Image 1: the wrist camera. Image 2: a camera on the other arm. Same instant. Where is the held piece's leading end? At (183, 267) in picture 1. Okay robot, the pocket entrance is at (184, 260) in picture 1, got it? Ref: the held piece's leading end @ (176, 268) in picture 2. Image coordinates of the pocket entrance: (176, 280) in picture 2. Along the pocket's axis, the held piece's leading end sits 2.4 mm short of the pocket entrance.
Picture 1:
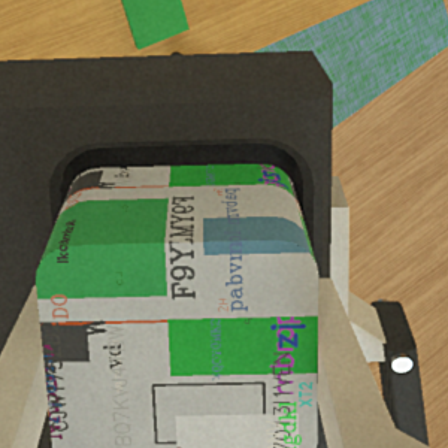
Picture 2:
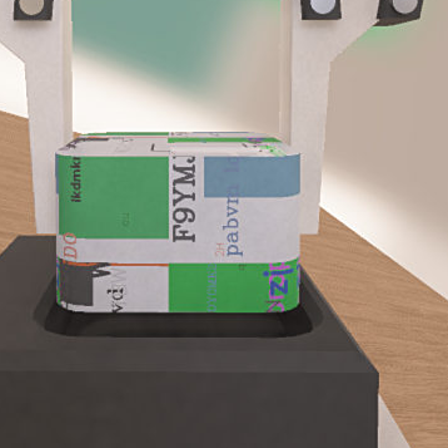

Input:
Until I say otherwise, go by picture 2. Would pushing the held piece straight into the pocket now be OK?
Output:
Yes. It's lined up and straight, so guide it straight in.
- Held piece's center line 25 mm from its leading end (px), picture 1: (180, 358)
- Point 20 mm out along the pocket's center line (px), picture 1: (181, 327)
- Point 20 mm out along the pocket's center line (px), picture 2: (176, 185)
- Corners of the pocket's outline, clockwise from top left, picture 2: (79, 245), (270, 245), (324, 332), (32, 331)
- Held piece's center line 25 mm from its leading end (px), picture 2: (176, 149)
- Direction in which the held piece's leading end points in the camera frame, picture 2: [0.00, 1.00, 0.05]
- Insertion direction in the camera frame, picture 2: [0.00, 1.00, 0.05]
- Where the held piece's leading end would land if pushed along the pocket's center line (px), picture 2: (176, 280)
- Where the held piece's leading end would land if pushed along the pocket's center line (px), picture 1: (184, 260)
